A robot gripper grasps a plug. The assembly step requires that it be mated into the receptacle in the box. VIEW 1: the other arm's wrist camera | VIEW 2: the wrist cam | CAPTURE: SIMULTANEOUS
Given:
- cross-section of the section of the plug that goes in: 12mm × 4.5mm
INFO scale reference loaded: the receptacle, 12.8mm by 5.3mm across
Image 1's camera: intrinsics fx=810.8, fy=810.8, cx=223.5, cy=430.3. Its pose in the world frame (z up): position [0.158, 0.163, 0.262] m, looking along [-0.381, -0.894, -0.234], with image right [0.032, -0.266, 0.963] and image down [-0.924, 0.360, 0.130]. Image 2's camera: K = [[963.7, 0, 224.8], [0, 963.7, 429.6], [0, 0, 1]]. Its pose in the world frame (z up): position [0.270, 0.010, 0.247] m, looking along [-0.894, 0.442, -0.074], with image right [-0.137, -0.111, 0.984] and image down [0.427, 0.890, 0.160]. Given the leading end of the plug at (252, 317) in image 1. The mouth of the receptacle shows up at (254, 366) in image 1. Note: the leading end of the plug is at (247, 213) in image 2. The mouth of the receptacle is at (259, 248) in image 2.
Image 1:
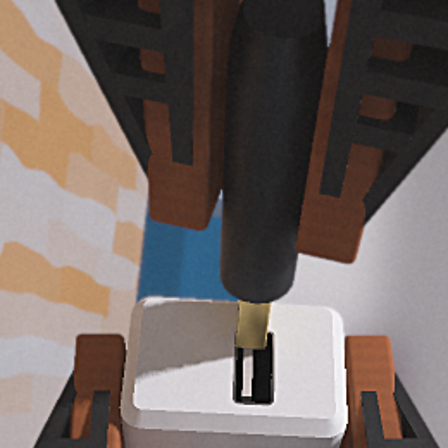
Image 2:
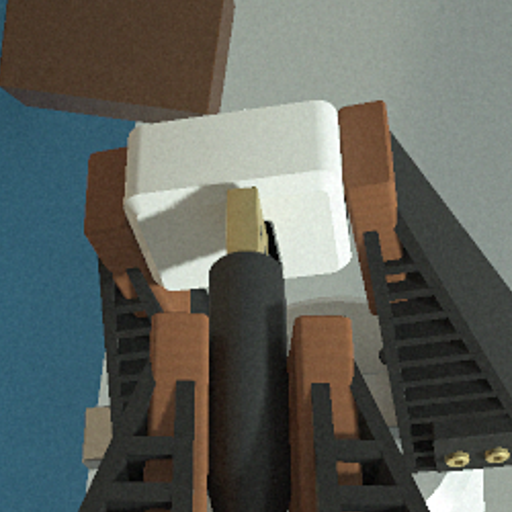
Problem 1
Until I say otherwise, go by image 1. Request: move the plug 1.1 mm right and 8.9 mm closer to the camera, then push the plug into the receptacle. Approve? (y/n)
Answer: Yes. It's already straight, so go ahead.
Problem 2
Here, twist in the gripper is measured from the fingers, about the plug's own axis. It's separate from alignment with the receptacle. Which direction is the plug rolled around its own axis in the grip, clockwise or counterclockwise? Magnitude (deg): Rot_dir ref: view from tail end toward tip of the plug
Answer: counterclockwise, 11°
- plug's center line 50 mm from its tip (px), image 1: (283, 10)
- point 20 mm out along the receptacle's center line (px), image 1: (265, 276)
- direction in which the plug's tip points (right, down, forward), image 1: [-0.03, 0.49, 0.87]
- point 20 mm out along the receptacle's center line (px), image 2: (261, 356)
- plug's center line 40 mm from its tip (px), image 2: (249, 455)
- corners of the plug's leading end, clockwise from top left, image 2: (226, 188), (257, 185), (267, 236), (238, 239)
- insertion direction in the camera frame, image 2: [0.00, -0.89, 0.46]
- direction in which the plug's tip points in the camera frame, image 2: [0.01, -0.89, 0.45]
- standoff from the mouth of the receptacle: 0.3 mm
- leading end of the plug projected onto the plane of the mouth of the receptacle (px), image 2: (247, 212)
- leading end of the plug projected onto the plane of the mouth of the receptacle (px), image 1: (252, 318)
